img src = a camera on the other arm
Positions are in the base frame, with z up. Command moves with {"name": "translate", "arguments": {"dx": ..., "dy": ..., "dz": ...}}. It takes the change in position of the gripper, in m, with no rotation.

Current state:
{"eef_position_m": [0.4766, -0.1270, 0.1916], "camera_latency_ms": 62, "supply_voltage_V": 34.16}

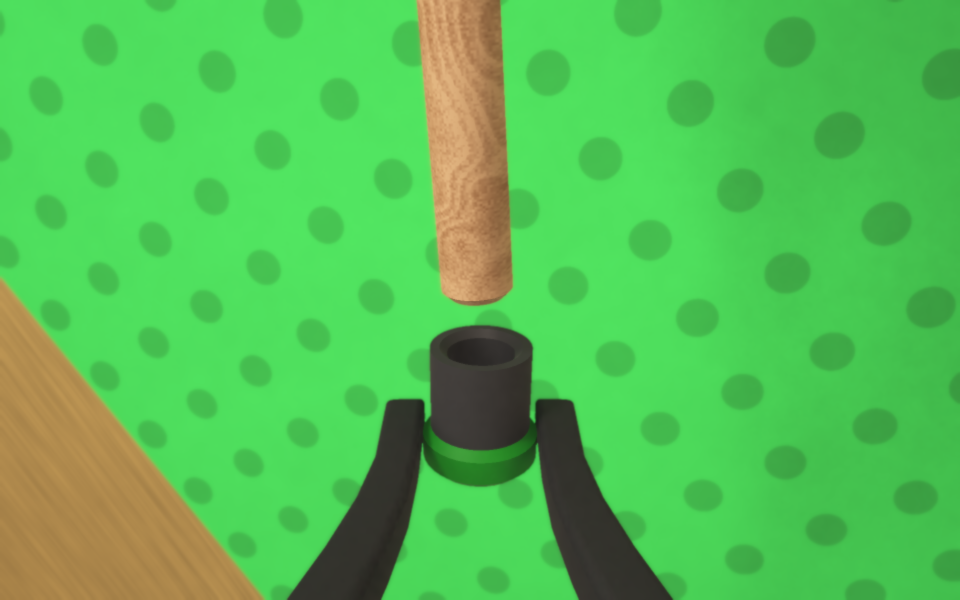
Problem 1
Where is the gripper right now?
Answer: [0.4766, -0.1270, 0.1916]
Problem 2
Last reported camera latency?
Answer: 62 ms
